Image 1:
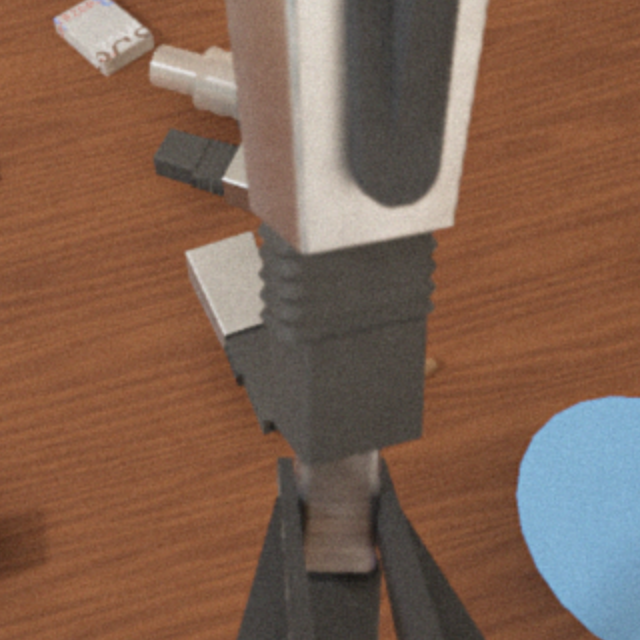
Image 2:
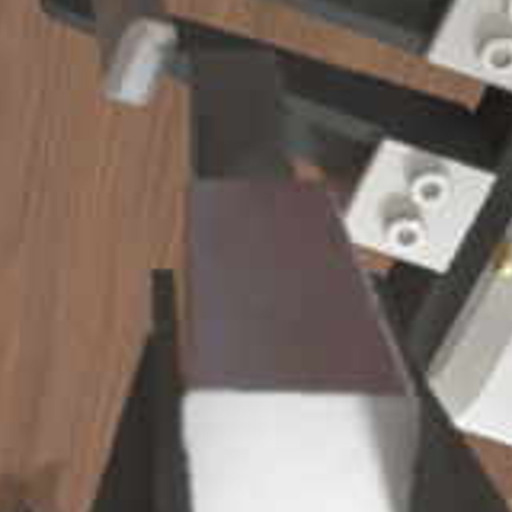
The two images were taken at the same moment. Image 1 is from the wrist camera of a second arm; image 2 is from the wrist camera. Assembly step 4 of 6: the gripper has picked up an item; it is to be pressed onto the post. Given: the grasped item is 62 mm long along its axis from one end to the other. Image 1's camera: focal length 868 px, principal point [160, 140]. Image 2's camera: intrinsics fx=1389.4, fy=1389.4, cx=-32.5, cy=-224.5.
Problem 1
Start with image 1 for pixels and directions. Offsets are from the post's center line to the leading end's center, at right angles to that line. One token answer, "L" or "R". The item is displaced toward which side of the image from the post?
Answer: R
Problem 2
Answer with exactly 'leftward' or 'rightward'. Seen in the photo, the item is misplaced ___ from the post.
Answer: rightward
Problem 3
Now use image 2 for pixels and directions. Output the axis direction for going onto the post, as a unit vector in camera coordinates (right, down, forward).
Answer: [0.02, -0.34, 0.94]
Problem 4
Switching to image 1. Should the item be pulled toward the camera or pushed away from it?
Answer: pushed
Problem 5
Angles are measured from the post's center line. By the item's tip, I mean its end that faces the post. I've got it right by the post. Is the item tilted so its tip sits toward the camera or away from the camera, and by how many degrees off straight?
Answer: Tip toward the camera, 4°
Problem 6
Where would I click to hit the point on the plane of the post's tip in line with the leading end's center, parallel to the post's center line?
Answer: [345, 433]
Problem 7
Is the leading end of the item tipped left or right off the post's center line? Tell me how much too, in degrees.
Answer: right, 1°
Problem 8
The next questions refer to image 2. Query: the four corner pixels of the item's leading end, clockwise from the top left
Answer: [188, 48], [275, 48], [273, 162], [188, 161]
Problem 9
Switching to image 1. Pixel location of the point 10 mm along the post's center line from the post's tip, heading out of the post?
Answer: [341, 313]
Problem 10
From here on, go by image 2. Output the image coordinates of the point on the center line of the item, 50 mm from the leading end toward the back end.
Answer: [280, 404]
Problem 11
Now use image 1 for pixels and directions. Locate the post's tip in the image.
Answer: [339, 373]
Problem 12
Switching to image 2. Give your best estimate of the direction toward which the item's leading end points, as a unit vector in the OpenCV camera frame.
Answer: [0.09, -0.32, 0.94]
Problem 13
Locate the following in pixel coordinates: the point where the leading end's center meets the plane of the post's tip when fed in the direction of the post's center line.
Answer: [230, 102]
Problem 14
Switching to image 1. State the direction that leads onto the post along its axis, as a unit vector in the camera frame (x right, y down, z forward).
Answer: [0.06, 0.93, 0.37]
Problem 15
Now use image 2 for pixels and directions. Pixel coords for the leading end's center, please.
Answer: [231, 106]
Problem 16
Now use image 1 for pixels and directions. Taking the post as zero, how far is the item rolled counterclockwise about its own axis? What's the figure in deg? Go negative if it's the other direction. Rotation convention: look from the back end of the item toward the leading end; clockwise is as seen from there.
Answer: 21
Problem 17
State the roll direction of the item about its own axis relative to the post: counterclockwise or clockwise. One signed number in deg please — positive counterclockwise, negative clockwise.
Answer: 21
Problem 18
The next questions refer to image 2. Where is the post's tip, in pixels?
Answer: [140, 69]
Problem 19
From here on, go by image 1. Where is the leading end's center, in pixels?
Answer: [345, 429]
